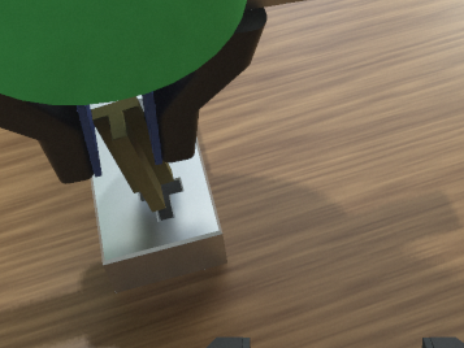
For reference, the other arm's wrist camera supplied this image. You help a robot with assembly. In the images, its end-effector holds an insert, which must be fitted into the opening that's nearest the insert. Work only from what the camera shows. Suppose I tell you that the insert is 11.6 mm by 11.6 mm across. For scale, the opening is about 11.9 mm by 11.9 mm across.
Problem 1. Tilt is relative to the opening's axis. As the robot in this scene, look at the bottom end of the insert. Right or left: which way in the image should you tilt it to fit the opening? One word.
left
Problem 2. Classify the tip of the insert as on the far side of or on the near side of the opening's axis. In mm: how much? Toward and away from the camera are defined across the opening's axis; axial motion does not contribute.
near side, 0.1 mm
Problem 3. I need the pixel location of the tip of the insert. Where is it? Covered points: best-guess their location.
(155, 193)
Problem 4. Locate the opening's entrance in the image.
(162, 200)
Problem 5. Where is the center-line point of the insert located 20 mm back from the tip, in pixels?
(134, 153)
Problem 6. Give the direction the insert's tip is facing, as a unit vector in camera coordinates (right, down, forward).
[0.14, 0.61, 0.78]
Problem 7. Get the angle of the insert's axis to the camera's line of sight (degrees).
34.9°
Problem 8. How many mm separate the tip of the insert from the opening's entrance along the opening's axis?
4.6 mm
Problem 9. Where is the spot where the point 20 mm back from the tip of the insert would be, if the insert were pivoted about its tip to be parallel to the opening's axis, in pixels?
(143, 151)
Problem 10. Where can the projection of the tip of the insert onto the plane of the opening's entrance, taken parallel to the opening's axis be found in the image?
(158, 202)
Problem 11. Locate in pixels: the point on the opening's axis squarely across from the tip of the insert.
(160, 191)
